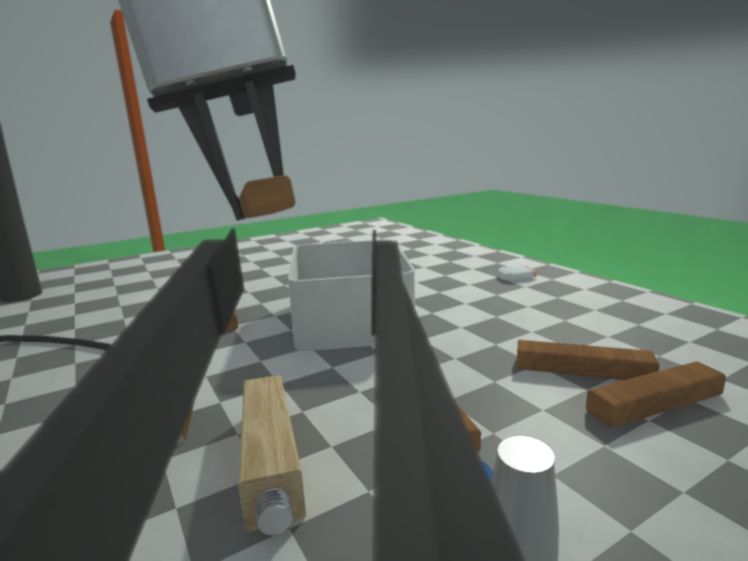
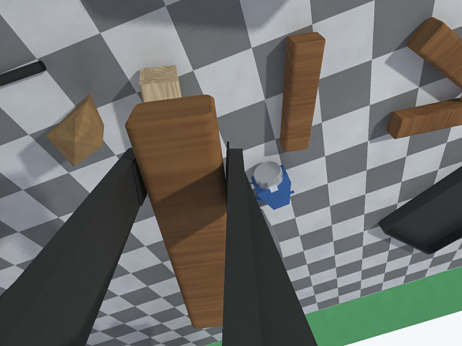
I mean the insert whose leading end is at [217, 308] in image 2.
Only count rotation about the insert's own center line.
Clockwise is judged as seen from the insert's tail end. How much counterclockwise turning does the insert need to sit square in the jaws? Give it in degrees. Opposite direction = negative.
-5
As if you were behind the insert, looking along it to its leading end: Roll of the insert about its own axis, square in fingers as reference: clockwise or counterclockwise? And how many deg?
5° counterclockwise
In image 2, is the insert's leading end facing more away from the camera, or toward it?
away
